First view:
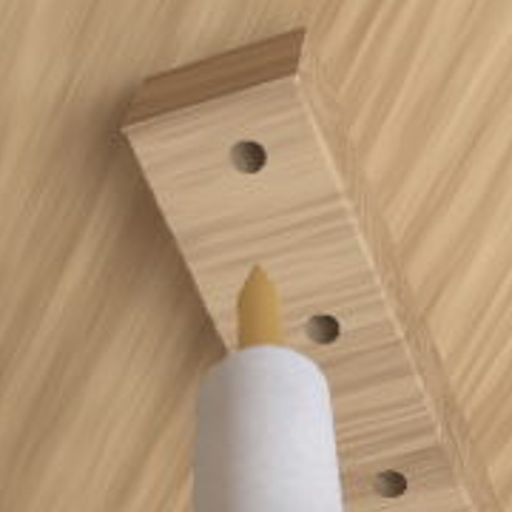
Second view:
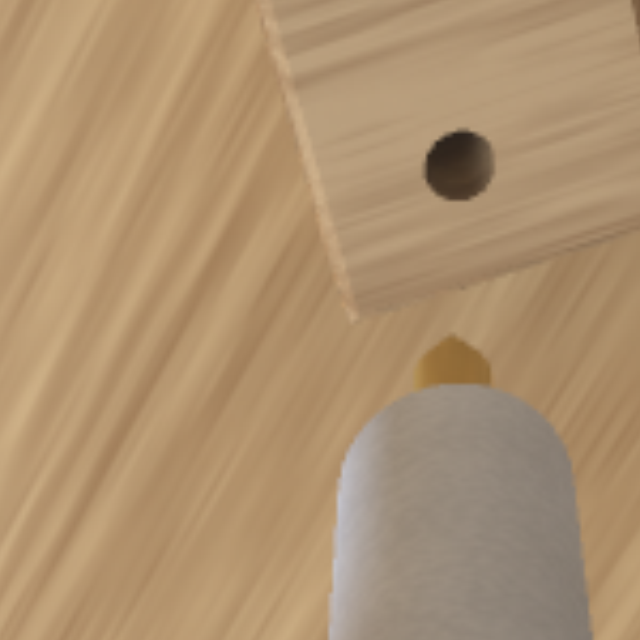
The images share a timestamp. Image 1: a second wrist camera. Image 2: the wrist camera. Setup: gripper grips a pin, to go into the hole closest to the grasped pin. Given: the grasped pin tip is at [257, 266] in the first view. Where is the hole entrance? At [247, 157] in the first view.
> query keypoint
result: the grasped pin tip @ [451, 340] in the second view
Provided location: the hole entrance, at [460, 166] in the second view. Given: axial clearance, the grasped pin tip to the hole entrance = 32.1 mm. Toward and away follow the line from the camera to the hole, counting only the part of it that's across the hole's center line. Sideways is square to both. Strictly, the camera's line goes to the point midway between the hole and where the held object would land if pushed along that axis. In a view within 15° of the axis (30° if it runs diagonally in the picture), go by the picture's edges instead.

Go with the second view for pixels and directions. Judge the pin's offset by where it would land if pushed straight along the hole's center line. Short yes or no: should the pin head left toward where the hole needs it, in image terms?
No
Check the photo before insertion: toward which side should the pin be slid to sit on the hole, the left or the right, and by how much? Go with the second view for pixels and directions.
The right, 5.6 mm
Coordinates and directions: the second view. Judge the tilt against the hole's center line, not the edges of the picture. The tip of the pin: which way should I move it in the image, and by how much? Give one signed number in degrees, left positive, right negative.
7°
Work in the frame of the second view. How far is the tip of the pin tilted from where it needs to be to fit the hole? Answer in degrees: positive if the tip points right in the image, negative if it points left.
+7°
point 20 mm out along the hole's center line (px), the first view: [228, 230]
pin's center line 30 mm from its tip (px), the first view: [263, 427]
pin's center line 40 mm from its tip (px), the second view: [458, 594]
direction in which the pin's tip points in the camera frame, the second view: [0.14, -0.50, 0.85]
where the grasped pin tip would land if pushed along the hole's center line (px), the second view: [389, 196]
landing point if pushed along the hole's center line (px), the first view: [283, 142]
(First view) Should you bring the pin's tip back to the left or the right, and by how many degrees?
The right, 7°
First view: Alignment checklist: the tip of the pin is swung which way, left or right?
left
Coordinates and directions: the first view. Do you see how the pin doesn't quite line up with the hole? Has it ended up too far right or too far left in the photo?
It's ended up too far right.
